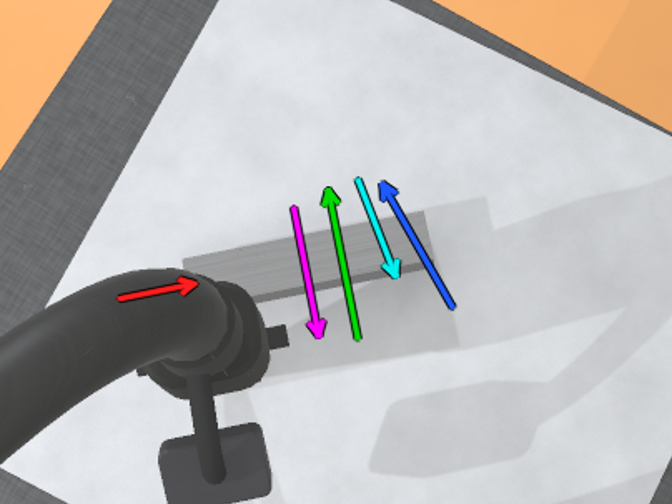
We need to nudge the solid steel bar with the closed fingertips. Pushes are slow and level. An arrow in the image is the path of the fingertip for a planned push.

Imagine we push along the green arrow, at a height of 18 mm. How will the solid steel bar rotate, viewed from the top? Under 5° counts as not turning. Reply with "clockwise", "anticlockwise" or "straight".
anticlockwise
